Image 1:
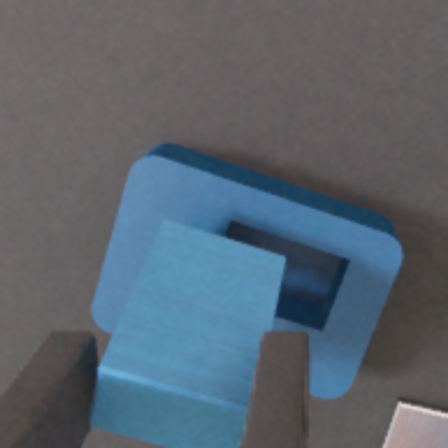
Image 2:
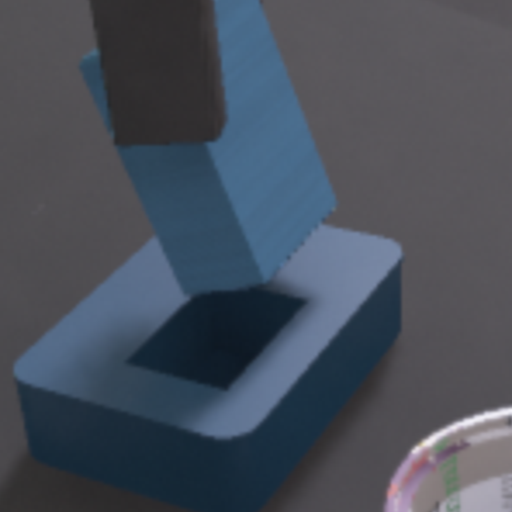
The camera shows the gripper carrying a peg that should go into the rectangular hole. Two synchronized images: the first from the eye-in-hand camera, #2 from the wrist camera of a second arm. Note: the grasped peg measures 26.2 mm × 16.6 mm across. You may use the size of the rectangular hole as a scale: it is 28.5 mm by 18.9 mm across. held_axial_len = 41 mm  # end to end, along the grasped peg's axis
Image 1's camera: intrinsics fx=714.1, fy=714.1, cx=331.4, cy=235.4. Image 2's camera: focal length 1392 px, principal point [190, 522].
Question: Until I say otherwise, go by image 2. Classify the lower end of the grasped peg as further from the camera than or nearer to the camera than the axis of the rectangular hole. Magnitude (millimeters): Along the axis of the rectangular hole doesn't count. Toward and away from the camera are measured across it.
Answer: Further, 11.1 mm
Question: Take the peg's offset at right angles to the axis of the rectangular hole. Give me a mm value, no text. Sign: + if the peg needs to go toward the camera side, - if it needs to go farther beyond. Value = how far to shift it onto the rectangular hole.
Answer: 11.1
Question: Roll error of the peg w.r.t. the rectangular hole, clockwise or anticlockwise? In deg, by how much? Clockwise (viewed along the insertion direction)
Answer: 0°
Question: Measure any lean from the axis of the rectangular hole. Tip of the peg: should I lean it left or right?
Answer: Left.
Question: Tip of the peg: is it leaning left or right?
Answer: Right.
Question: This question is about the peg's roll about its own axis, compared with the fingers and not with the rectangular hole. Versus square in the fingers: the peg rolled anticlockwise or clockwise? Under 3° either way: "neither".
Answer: Clockwise
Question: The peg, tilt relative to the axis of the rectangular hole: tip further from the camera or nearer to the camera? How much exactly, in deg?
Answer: Nearer, 10°
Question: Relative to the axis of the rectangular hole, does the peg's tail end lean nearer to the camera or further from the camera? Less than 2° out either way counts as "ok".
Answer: Further
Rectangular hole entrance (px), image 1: [277, 277]
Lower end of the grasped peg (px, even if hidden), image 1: [217, 264]
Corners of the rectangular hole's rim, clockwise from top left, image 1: [230, 219], [350, 259], [322, 331], [205, 294]
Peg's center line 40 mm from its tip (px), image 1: [169, 414]
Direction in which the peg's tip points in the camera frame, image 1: [0.08, -0.61, 0.79]
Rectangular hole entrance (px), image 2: [218, 330]
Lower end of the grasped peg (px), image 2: [263, 252]
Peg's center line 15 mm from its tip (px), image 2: [228, 170]
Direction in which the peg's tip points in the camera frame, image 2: [0.40, 0.79, 0.47]
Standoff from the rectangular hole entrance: 7.5 mm
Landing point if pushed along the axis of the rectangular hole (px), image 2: [265, 291]
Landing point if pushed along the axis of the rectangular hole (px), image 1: [221, 252]
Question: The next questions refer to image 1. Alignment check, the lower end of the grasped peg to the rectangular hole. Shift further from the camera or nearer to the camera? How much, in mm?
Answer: Further, 2.3 mm
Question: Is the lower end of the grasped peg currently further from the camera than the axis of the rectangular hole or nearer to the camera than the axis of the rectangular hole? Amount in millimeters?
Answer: Nearer, 2.3 mm
